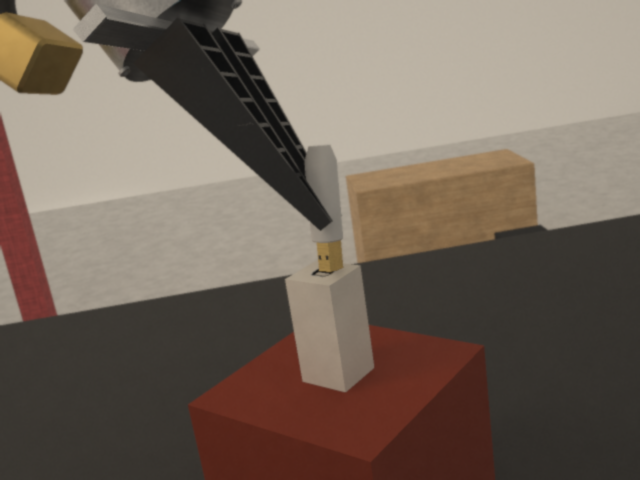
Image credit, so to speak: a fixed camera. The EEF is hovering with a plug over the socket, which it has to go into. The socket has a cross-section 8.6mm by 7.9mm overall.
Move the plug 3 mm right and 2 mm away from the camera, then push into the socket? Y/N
No. That move goes the wrong way. Tilt the plug's top 4° left and 8° towards the camera, pivoting on its leading end. Shift the plug 3 mm left and 2 mm away from the camera. Then push it straight in.
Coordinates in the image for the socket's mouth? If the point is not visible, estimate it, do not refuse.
(322, 272)
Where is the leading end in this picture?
(330, 269)
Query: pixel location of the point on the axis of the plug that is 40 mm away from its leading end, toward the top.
(321, 169)
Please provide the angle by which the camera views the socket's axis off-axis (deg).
69°
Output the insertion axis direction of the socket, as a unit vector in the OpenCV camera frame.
[0.14, 0.94, 0.31]
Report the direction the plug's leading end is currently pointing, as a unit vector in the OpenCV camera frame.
[0.09, 0.98, 0.17]
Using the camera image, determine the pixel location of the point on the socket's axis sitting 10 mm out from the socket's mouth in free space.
(319, 249)
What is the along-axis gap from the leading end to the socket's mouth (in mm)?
2 mm
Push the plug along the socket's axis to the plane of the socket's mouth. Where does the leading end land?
(330, 273)
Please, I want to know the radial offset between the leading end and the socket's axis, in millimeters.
4 mm
